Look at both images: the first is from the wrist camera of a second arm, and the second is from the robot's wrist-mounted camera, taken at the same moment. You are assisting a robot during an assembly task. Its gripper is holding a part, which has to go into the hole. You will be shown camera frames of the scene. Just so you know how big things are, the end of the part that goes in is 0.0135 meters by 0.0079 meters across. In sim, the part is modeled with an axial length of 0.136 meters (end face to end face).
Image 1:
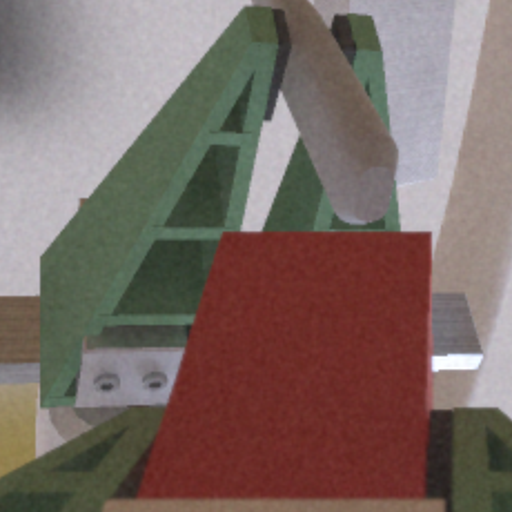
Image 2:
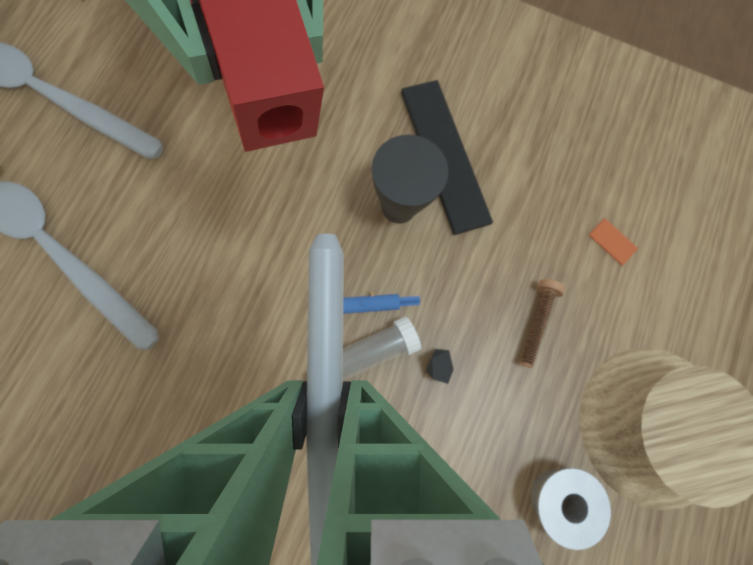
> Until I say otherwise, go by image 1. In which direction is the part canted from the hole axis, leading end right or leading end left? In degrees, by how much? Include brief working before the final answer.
Leading end at [373, 194]
50 mm back along its center line: [294, 40]
If it were straight, that would be at [391, 40]
The difference has a component of 95.6 px left
At about 6.18 px/mm, that's 95.6 / 6.18 = 15.5 mm
Its tail end leans asin(15.5 / 50) = 18° that way, so its leading end points right
Answer: 18° right

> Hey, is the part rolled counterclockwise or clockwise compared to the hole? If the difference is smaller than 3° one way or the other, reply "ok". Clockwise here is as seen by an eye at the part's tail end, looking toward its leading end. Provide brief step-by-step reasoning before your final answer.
Across its leading end, its midline runs from [355, 194] to [391, 195]
Matched to the hole, that would run from [355, 197] to [391, 191]
So it's rolled about 12° counterclockwise
Answer: Counterclockwise

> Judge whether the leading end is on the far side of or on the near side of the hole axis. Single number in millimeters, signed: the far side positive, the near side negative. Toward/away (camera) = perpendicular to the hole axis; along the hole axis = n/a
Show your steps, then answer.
Image 1: leading end at [373, 194], hole at [333, 338]
Image 2: leading end at [326, 236], hole at [280, 122]
Let g be the gap along the axis, d the offset away from image 1's camera, and s the offset to the right in image 1
s ≈ 2.4 mm
In image 1 it looks 18.3 mm out along the axis: 0.61 g - 0.79 d + 0.01 s = 18.3
In image 2 it looks 27.8 mm out along the axis: 0.91 g - 0.41 d - 0.01 s = 27.8
Solving: g = 30.9 mm, d = 0.7 mm
Answer: 0.7
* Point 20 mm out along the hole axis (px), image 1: [348, 234]
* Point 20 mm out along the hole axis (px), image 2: [304, 198]
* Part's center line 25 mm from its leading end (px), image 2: [325, 338]
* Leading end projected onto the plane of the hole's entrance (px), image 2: [289, 119]
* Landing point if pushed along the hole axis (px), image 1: [355, 345]

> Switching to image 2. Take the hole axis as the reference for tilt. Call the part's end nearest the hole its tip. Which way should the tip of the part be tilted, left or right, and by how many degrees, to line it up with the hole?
Left, 18 degrees

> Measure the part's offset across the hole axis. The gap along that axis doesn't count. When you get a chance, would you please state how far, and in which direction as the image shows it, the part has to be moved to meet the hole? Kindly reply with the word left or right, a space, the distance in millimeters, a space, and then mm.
left 2.4 mm
